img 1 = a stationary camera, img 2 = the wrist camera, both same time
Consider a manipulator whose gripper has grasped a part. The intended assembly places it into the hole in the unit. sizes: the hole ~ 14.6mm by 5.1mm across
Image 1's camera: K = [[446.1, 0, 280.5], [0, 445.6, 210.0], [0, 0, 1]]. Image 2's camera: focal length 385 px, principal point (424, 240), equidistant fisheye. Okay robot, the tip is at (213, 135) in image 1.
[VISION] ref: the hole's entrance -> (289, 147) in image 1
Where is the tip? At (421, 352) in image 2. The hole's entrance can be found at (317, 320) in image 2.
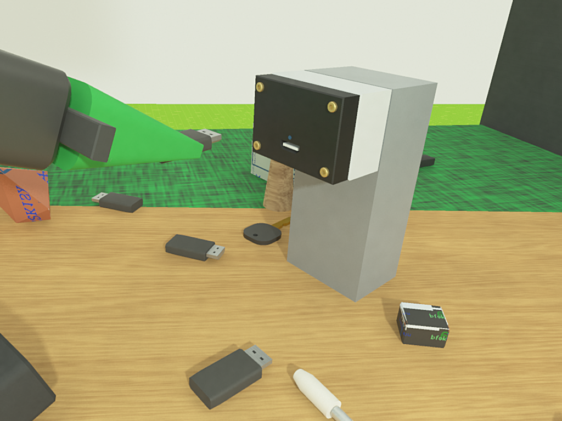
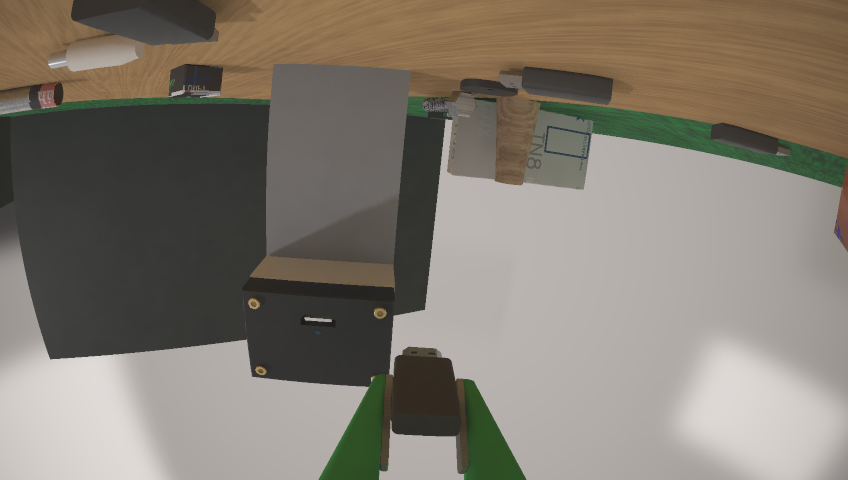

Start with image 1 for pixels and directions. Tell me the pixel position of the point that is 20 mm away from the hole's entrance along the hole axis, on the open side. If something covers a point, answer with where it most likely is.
(261, 153)
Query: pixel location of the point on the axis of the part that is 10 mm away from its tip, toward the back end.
(199, 139)
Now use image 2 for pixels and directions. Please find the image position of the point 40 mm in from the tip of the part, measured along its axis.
(426, 424)
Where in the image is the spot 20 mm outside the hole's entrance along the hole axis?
(310, 347)
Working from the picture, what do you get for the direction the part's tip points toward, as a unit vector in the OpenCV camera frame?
[-0.04, -0.23, 0.97]
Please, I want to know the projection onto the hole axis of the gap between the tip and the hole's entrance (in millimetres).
20.6 mm
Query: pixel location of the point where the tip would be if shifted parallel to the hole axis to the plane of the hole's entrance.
(416, 325)
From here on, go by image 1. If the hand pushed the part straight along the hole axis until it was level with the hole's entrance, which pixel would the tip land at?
(241, 130)
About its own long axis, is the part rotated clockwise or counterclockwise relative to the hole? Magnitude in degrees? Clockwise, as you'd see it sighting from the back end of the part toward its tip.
0°
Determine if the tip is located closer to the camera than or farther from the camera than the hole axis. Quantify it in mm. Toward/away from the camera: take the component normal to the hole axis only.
Farther, 37.5 mm
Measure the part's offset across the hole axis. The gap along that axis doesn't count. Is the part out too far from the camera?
Yes
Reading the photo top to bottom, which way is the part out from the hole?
Toward the top
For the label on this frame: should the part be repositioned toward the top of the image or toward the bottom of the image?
Bottom
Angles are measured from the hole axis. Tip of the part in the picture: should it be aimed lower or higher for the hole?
lower
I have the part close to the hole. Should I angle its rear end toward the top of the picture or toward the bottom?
Top
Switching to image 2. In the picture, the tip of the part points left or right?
right
